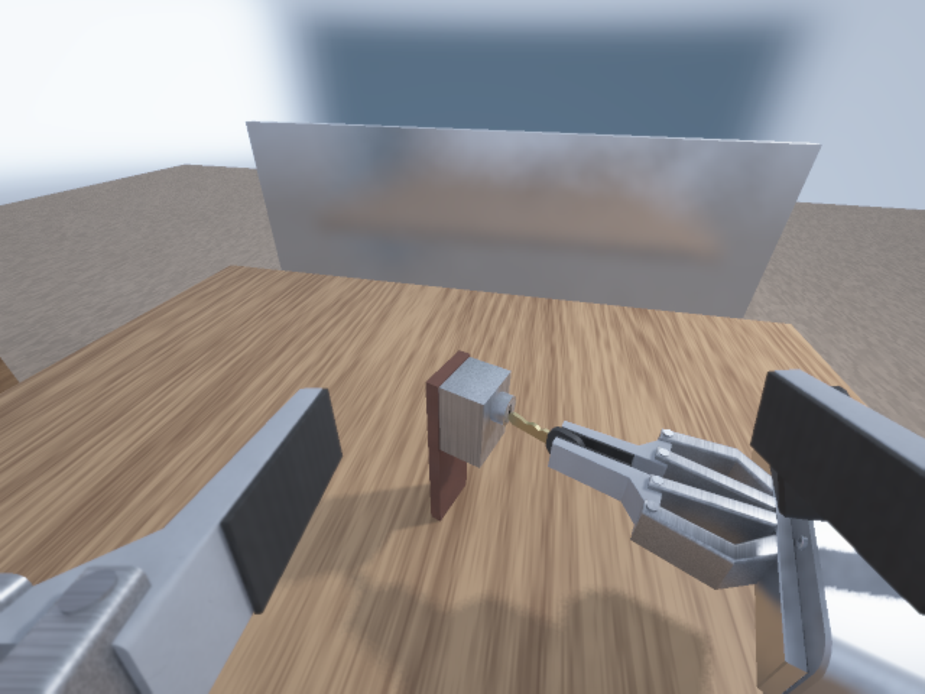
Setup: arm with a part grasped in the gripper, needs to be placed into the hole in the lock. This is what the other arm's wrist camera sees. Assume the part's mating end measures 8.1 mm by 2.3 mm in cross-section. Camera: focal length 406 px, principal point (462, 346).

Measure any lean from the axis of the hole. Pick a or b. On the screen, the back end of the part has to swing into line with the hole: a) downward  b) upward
b

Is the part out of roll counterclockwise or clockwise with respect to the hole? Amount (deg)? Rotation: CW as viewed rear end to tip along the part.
Can't tell exactly from this view: probably between 26 degrees clockwise and 22 degrees counterclockwise. A closer look or another angle would help.

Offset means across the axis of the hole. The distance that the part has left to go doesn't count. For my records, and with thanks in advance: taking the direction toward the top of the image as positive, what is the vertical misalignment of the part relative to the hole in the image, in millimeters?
-2.5 mm

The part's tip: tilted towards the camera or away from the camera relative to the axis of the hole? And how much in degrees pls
Away, 8 degrees

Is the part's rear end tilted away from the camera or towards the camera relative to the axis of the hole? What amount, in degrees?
Towards, 8 degrees
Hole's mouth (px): (509, 410)
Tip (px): (509, 415)
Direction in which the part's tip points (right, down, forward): [-0.75, -0.37, 0.54]

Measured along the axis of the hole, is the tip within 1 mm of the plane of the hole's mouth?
Yes
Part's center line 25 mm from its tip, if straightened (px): (551, 431)
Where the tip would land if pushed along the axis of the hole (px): (508, 415)
